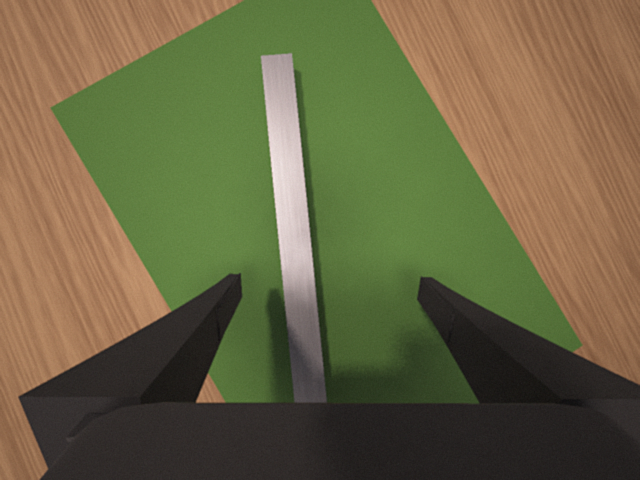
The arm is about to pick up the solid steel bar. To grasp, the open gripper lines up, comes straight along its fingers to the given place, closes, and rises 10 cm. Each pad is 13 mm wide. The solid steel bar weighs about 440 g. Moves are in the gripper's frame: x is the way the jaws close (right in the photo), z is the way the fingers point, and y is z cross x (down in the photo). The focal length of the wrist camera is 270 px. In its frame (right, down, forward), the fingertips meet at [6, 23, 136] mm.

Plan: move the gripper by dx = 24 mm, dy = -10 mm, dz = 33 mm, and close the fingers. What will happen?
A finger hits the solid steel bar on the way in.

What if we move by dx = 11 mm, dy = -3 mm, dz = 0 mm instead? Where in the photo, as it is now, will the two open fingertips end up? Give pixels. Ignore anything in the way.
[263, 280] and [440, 283]

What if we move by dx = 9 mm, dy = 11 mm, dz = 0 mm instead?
[260, 305] and [431, 307]

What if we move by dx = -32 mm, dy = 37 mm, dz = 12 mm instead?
[195, 332] and [348, 333]

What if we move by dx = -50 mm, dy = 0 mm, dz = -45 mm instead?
[58, 345] and [323, 348]

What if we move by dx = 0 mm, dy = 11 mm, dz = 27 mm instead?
[254, 280] and [399, 282]

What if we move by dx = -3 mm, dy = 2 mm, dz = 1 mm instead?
[236, 287] and [411, 290]

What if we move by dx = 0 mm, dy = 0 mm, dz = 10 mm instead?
[247, 276] and [412, 278]

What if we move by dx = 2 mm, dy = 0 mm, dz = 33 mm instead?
[259, 259] and [402, 262]
